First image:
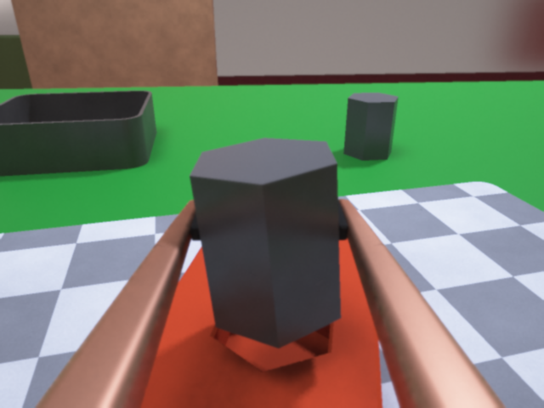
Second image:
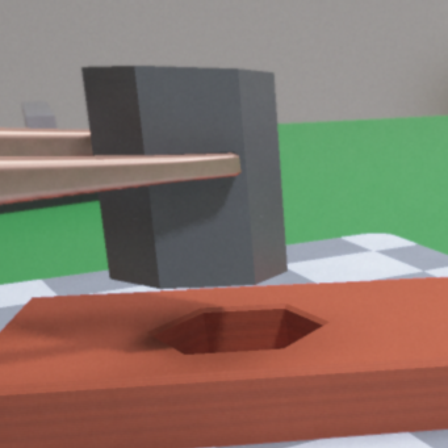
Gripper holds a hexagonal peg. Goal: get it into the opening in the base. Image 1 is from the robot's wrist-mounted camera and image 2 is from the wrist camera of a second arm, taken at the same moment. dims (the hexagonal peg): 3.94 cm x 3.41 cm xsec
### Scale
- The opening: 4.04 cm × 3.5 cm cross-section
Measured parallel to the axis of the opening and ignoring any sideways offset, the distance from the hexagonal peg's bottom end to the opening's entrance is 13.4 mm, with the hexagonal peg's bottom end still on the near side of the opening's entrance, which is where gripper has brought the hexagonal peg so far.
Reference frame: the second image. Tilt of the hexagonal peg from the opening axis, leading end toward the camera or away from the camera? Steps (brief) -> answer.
If it were straight, the hexagonal peg would be seen about 76° from end-on
It's seen about 81° from end-on
Its upper end leans 81 - 76 = 5° away from the camera, so its leading end points toward the camera
Answer: toward
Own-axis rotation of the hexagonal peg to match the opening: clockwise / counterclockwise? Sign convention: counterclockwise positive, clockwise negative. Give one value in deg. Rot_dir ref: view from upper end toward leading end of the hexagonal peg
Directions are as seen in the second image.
-11
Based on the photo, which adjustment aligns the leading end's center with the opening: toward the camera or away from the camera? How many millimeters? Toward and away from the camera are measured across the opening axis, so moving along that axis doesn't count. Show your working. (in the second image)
The second image: leading end at (201, 275), opening at (239, 327)
The first image: leading end at (277, 300), opening at (275, 320)
Let g be the gap along the axis, d the offset away from the second image's camera, and s the offset to the right in the second image
s ≈ -6.9 mm
In the second image it looks 12.5 mm out along the axis: 0.96 g + 0.29 d = 12.5
In the first image it looks 0.6 mm across the axis (right is positive): -1.0 d + 0.06 s = 0.6
Solving: g = 13.3 mm, d = -1.0 mm
Answer: away, 1.0 mm
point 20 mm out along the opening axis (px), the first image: (275, 268)
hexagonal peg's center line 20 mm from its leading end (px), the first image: (271, 240)
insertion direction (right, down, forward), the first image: [0.00, 0.90, 0.44]
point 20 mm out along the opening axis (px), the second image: (228, 243)
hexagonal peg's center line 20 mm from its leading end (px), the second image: (192, 184)
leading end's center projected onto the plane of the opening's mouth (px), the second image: (209, 331)
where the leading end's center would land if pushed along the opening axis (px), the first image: (277, 335)
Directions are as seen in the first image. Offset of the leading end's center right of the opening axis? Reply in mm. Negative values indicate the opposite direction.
0.6
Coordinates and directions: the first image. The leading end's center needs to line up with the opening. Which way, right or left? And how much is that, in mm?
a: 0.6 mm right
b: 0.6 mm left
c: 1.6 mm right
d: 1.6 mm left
b
